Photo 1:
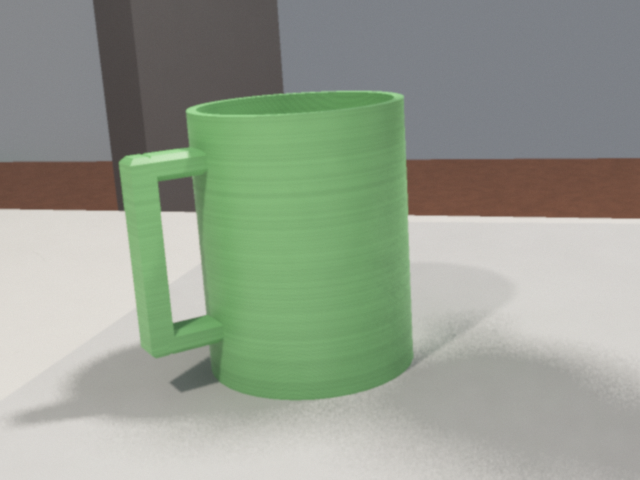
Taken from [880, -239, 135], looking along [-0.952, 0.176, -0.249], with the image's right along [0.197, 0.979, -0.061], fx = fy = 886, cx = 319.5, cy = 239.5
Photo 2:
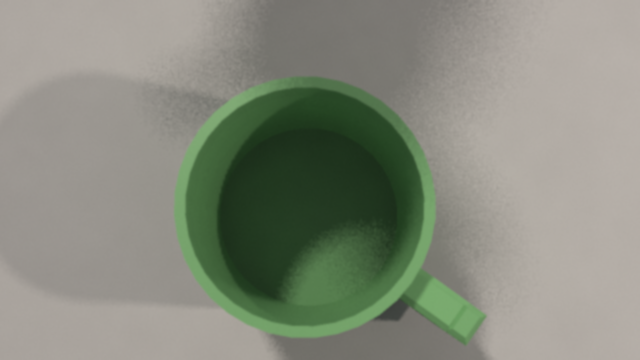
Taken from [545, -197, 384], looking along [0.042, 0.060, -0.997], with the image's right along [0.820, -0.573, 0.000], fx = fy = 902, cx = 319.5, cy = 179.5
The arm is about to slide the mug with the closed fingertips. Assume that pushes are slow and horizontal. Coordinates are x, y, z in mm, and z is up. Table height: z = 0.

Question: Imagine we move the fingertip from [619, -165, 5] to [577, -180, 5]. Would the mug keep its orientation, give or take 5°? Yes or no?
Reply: Yes
